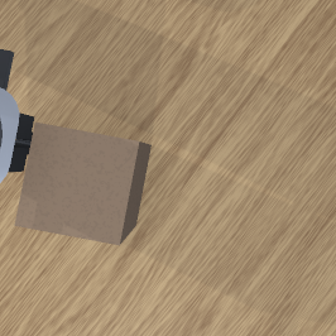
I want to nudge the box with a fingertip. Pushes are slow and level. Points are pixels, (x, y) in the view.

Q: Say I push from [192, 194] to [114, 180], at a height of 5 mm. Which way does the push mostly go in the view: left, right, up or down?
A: left

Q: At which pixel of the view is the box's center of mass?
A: [91, 180]

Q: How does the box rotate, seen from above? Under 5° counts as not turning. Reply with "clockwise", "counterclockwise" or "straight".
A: straight
